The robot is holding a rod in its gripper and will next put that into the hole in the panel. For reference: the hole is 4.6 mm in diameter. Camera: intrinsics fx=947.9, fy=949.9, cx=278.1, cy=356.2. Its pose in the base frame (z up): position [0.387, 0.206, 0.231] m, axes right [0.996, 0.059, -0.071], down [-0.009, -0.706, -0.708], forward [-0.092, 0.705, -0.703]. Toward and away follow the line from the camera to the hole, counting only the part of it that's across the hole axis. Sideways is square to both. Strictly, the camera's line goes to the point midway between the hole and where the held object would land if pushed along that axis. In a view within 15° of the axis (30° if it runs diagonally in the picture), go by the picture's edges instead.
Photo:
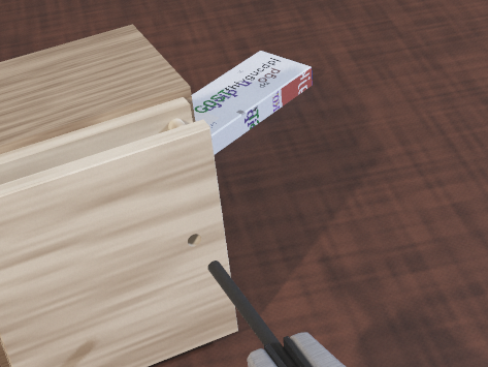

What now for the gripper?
It's lined up and straight, so push it straight in.
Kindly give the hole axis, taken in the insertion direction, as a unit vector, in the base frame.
[-0.50, 0.86, 0.00]
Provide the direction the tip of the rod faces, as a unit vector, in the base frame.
[-0.50, 0.86, 0.00]
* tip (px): [213, 266]
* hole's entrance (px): [194, 240]
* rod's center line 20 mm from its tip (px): [242, 304]
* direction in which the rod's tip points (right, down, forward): [-0.45, -0.61, 0.65]
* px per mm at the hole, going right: 3.2
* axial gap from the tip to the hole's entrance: 15 mm
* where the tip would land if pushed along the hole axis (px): [194, 240]
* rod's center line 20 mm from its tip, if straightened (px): [241, 303]
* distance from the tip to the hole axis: 0 mm
